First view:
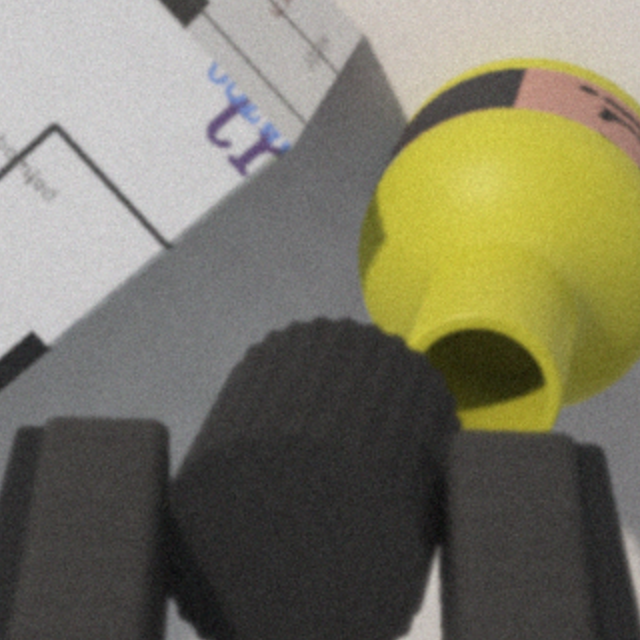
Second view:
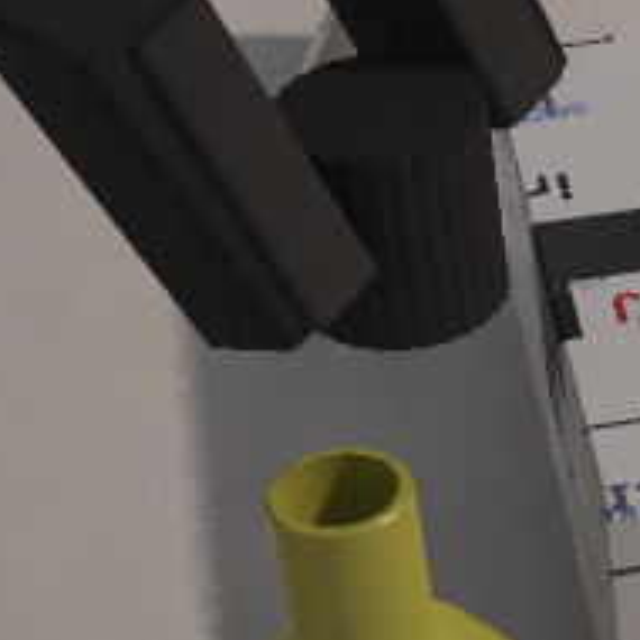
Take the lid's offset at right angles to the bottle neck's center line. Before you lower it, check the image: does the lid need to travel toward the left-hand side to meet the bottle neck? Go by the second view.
Yes
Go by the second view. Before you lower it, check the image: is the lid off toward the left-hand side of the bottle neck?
No
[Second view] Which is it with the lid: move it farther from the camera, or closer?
Move it closer to the camera, 3.1 mm.
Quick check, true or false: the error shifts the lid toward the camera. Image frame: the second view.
False
